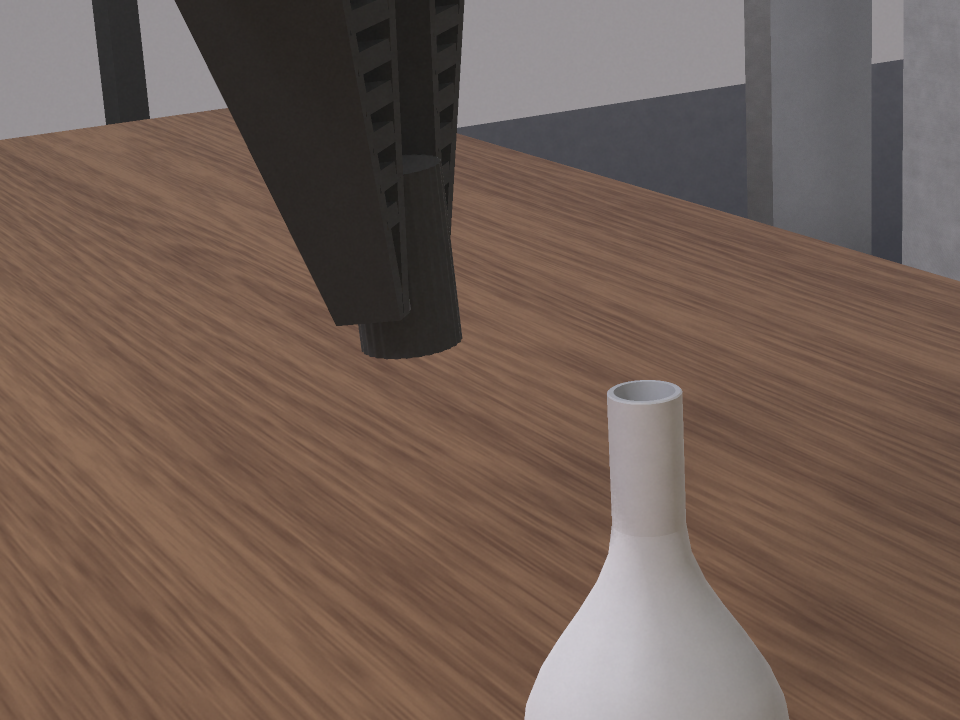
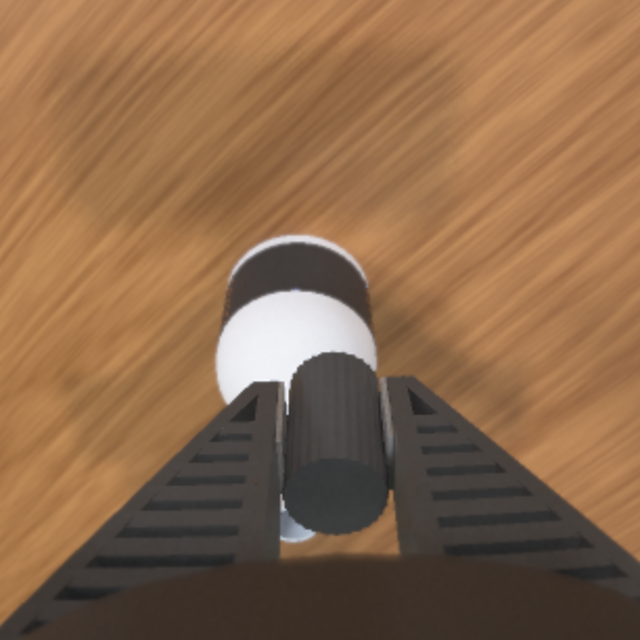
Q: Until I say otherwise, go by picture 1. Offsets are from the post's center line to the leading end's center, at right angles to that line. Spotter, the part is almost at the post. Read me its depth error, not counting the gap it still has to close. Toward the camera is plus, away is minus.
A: -18 mm
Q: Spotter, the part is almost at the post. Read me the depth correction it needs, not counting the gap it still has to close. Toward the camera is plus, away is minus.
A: +18 mm
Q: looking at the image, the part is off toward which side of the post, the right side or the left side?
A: the left side
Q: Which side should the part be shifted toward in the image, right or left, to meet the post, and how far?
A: Right, 33 mm
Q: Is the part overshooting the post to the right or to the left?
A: left
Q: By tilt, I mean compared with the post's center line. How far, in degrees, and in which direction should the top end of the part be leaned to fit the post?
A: 3° to the right
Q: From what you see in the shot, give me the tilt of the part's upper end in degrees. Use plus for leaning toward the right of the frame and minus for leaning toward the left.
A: -3°
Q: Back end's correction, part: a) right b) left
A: a
